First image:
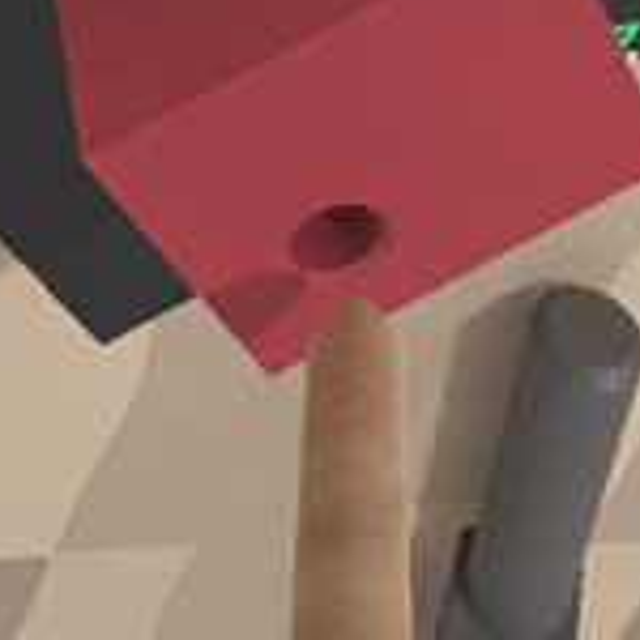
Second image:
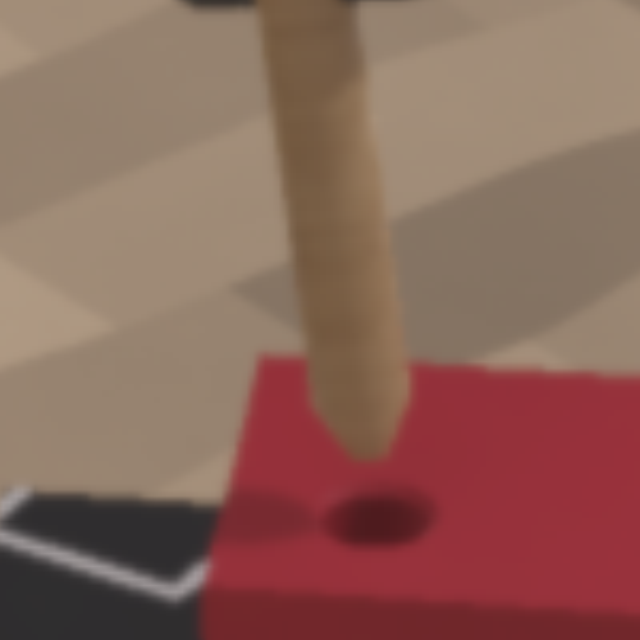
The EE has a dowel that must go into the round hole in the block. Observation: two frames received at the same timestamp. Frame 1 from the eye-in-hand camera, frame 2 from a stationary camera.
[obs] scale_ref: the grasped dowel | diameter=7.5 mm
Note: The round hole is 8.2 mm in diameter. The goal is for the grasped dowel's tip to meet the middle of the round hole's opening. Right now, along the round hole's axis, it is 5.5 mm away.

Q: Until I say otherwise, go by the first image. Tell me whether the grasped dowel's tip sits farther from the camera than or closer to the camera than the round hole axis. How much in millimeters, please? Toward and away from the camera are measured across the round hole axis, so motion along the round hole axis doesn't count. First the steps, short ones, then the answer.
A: The first image: tip at [356, 310], round hole at [337, 246]
The second image: tip at [369, 457], round hole at [374, 514]
Let g be the gap along the axis, d the offset away from the first image's camera, and s the offset to the right in the first image
s ≈ -0.2 mm
In the first image it looks 4.9 mm out along the axis: 0.81 g + 0.58 d = 4.9
In the second image it looks 4.3 mm out along the axis: 0.85 g - 0.5 d - 0.16 s = 4.3
Solving: g = 5.5 mm, d = 0.8 mm
=> 0.8 mm farther
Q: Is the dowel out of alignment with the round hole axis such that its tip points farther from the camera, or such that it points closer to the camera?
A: farther
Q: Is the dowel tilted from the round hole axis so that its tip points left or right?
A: right
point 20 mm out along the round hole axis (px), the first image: [414, 482]
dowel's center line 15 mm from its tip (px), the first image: [353, 467]
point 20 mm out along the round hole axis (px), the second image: [375, 286]
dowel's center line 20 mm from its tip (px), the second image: [333, 198]
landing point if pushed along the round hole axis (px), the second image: [369, 519]
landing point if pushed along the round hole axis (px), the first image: [337, 252]
